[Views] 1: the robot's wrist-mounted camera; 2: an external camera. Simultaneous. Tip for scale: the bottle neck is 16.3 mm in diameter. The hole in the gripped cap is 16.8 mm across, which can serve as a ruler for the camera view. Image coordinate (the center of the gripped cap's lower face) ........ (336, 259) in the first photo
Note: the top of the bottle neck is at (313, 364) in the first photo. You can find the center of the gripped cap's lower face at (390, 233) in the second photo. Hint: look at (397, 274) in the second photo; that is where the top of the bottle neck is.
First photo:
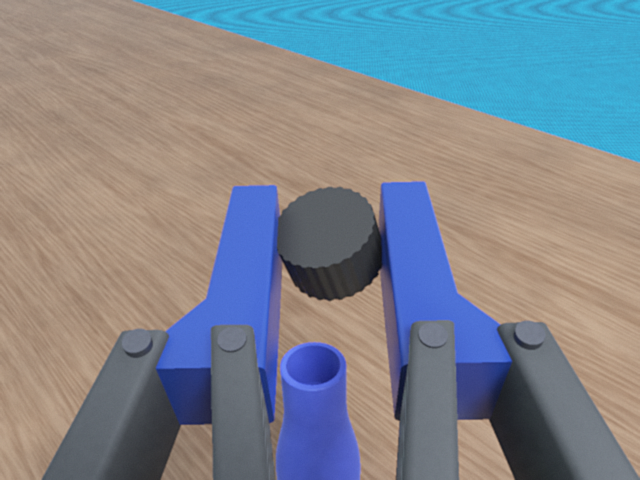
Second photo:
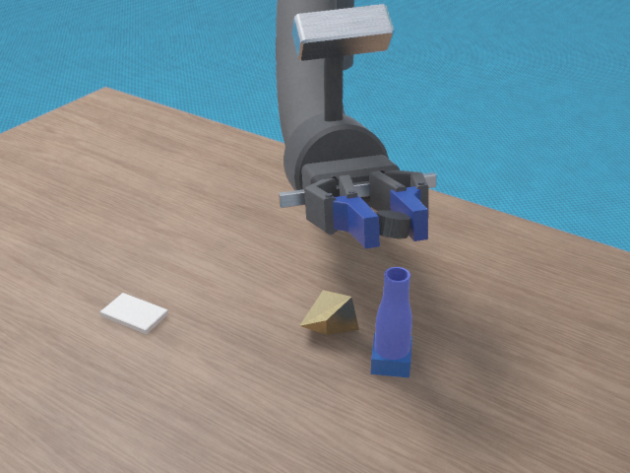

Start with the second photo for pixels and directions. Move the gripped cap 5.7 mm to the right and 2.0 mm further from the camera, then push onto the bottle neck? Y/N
No. Tilt the gripped cap's upper end 6° to the left and 20° nearer to the camera, pivoting on its lower end. Then make that move, and push it straight on.
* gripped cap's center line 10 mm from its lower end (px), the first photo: (324, 230)
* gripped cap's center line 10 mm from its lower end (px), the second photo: (393, 217)
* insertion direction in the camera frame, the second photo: [0.00, 0.82, 0.57]
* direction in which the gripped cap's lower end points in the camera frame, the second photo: [-0.15, 0.95, 0.27]
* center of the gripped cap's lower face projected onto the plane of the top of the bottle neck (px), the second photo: (388, 275)
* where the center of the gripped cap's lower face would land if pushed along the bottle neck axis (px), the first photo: (337, 364)
